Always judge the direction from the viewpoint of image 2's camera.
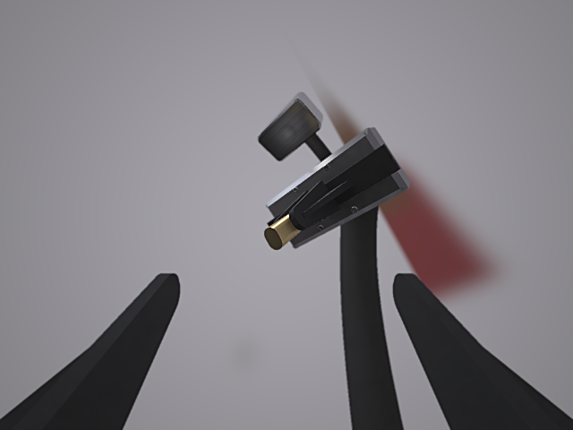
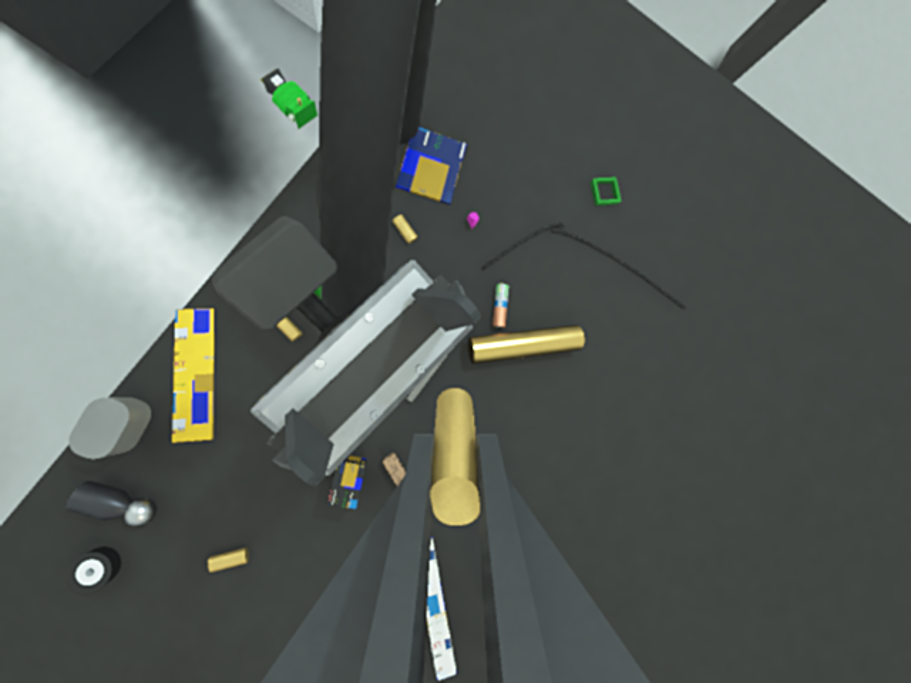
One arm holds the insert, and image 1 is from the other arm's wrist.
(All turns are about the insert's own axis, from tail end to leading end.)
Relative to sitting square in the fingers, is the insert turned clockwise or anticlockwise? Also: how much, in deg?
7° anticlockwise
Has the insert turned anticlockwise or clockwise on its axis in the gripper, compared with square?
anticlockwise
